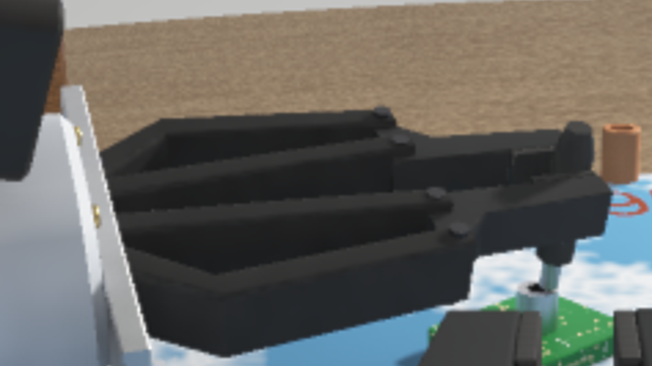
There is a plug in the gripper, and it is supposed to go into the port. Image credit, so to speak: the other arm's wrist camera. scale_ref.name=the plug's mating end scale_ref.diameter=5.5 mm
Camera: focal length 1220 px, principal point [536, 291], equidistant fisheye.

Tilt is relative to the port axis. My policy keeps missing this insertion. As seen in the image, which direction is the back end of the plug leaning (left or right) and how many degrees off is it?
Right, 8 degrees

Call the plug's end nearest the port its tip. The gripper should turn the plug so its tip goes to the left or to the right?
So the tip goes to the right.

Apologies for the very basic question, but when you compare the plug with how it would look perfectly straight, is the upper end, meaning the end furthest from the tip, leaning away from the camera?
No

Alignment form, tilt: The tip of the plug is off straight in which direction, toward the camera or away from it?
The tip is off straight by 14° away from the camera.

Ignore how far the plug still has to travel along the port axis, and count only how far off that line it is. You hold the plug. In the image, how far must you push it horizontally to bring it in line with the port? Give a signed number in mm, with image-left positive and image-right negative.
+2.9 mm

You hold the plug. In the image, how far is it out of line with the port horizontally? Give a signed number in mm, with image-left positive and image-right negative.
-2.9 mm

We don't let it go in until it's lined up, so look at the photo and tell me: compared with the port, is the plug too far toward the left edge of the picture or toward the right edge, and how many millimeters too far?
Toward the right edge, 2.9 mm
